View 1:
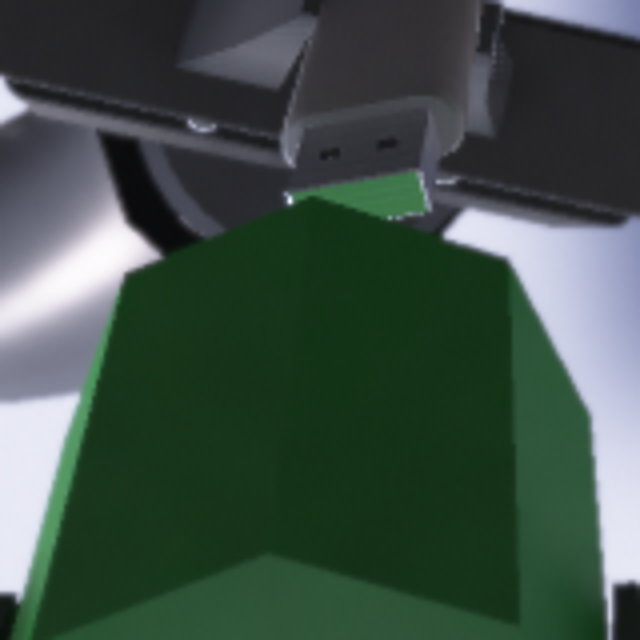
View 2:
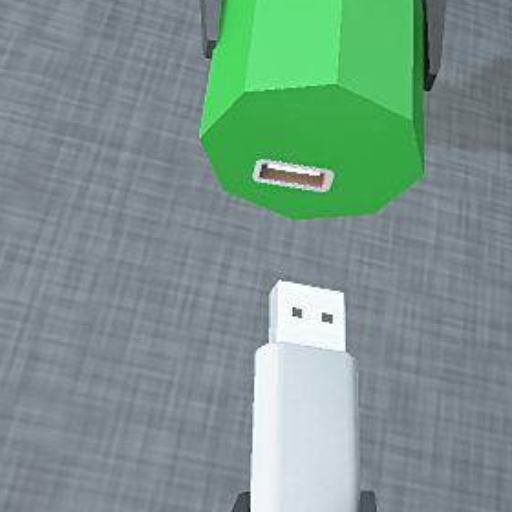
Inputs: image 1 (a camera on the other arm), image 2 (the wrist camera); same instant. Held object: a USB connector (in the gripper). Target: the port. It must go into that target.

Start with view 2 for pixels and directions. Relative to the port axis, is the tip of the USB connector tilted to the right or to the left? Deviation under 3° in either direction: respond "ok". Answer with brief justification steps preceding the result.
Tip at (307, 291)
30 mm back along its center line: (306, 461)
If it were straight, that would be at (294, 460)
The difference has a component of 12.2 px to the right
At about 6.52 px/mm, that's 12.2 / 6.52 = 1.9 mm
Its tail end leans asin(1.9 / 30) = 4° that way, so its tip points to the left
Answer: left
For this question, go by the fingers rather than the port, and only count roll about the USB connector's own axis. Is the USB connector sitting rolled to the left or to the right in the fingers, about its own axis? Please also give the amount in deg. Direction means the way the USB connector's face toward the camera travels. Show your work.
Across its tip, its midline runs from (274, 285) to (339, 298)
Square in the fingers, that would run from (272, 294) to (342, 289)
So it's rolled about 27° to the right
Answer: right, 27°
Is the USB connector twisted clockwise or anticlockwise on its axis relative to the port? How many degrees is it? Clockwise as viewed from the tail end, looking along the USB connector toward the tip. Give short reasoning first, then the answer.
Across its tip, its midline runs from (274, 285) to (339, 298)
Matched to the port, that would run from (272, 289) to (341, 294)
So it's rolled about 11° clockwise
Answer: clockwise, 11°
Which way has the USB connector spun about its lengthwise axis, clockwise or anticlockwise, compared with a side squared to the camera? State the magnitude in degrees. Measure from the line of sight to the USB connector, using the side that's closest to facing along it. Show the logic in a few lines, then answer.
Across its tip, its midline runs from (274, 285) to (339, 298)
Square to the camera, that would run from (272, 292) to (342, 291)
So it's rolled about 21° clockwise
Answer: clockwise, 21°
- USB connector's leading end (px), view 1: (358, 202)
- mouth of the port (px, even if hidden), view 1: (289, 358)
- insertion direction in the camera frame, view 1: [0.04, 0.37, -0.93]
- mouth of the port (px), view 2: (293, 175)
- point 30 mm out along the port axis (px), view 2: (280, 319)
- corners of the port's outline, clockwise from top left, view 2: (262, 163), (328, 173), (323, 188), (258, 178)
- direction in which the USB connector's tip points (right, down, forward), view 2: [-0.05, -0.80, 0.60]
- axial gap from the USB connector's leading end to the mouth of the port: 24.2 mm
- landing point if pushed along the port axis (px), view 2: (316, 178)
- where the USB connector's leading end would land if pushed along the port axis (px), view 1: (344, 359)
